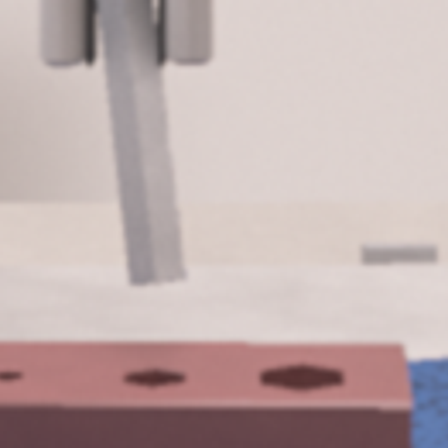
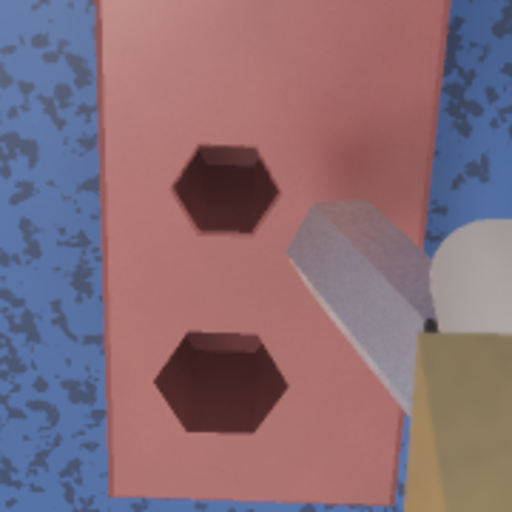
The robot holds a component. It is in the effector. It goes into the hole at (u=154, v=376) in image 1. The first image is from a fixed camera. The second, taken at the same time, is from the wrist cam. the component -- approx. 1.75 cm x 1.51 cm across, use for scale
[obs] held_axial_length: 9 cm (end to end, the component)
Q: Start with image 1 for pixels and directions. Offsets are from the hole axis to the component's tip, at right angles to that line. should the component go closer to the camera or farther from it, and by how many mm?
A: closer to the camera, 18.4 mm
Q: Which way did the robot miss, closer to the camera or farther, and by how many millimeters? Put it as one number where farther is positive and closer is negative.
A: +18.4 mm
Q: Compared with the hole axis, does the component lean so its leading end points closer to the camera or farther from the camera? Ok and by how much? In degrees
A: closer, 15 degrees
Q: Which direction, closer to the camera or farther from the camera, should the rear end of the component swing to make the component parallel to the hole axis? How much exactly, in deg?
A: closer, 15 degrees
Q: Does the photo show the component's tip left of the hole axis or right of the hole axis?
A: right
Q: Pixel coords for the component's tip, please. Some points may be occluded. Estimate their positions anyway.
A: (158, 283)
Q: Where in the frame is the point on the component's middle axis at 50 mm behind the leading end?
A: (136, 98)
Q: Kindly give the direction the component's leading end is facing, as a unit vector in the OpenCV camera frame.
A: [0.12, 0.98, -0.16]
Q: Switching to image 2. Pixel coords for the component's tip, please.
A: (338, 247)
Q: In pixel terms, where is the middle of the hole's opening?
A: (226, 191)
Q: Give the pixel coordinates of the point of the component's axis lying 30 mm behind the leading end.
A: (403, 316)
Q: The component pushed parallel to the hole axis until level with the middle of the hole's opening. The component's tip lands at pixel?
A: (333, 195)
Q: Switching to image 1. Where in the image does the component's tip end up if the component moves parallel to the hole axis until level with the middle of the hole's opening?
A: (159, 357)
